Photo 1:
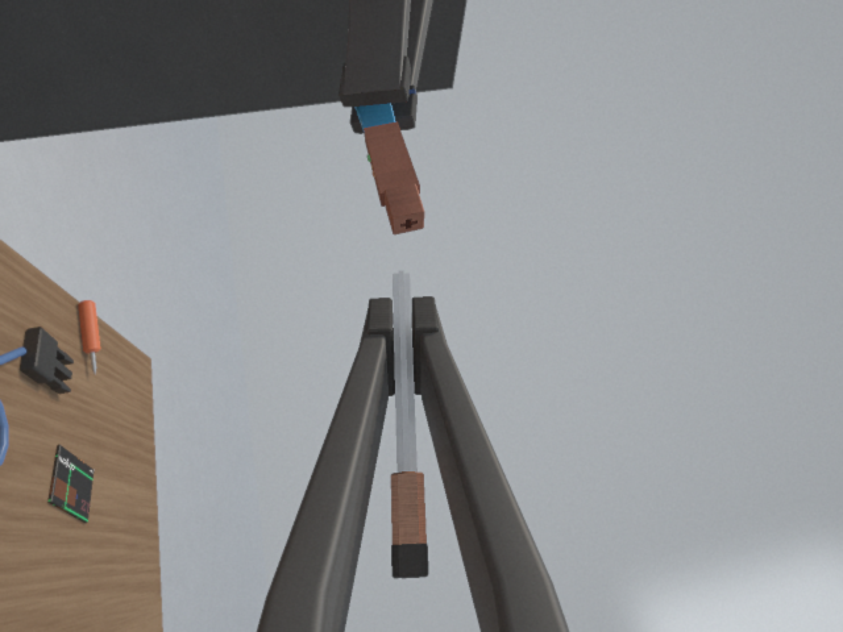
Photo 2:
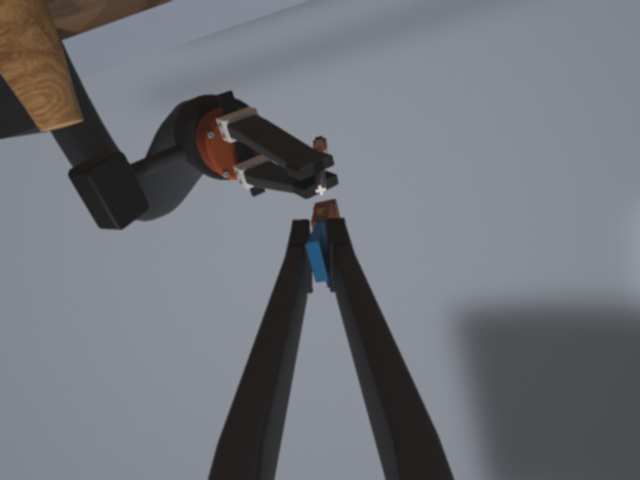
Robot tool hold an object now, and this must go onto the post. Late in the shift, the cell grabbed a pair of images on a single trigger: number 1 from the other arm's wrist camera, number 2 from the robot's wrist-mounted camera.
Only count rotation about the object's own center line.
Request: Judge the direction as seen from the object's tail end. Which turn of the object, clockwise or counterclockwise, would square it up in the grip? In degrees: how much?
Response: 11.0° clockwise

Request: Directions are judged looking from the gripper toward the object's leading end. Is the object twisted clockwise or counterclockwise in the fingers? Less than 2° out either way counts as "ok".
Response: counterclockwise

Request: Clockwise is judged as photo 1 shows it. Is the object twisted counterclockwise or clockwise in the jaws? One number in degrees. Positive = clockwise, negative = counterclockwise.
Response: 11.0

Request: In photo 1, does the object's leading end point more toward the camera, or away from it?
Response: toward
